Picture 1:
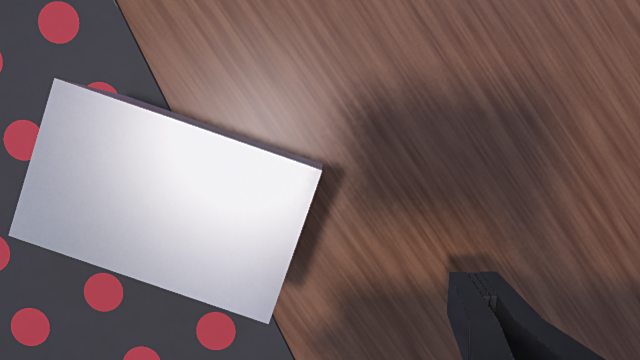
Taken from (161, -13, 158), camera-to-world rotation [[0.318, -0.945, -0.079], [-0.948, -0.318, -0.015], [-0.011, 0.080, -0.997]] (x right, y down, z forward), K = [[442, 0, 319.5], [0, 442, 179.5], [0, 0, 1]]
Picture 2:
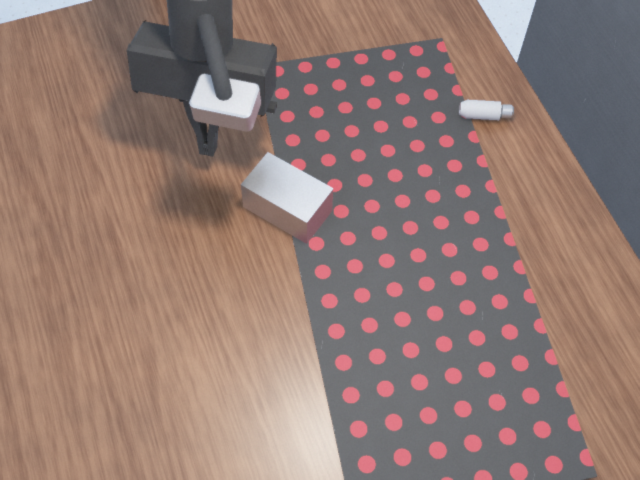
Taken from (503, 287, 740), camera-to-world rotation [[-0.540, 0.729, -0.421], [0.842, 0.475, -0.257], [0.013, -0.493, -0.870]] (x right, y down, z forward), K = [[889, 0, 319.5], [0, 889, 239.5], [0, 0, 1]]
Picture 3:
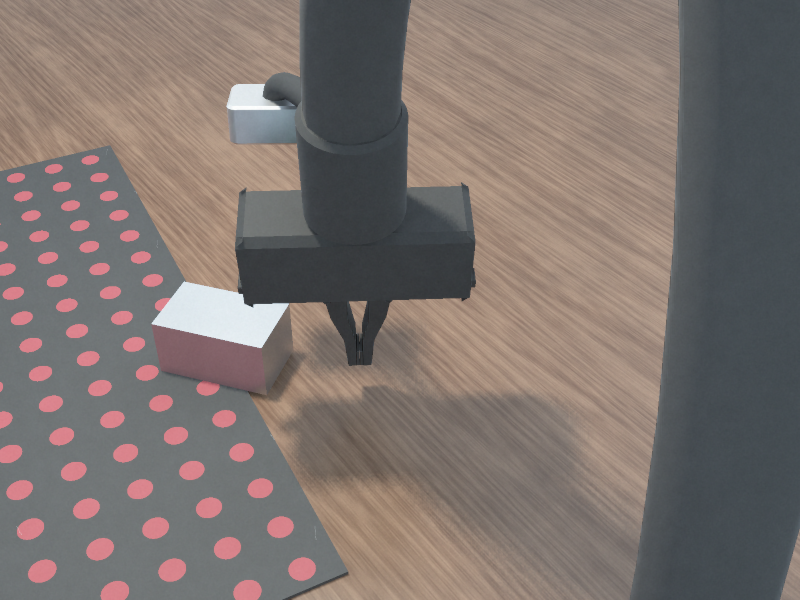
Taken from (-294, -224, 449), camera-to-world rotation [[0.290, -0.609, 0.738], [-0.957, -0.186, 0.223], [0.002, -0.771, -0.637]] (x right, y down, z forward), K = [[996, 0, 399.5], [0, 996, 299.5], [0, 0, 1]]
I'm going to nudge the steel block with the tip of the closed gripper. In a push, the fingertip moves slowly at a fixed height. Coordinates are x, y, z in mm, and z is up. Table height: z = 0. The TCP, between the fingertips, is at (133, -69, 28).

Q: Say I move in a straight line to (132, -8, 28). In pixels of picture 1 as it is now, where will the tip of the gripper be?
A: (277, 232)

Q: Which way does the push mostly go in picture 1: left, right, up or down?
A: left

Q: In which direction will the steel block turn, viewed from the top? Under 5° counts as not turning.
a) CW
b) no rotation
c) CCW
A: b

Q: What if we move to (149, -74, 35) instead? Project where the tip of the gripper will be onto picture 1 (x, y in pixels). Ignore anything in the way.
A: (514, 253)
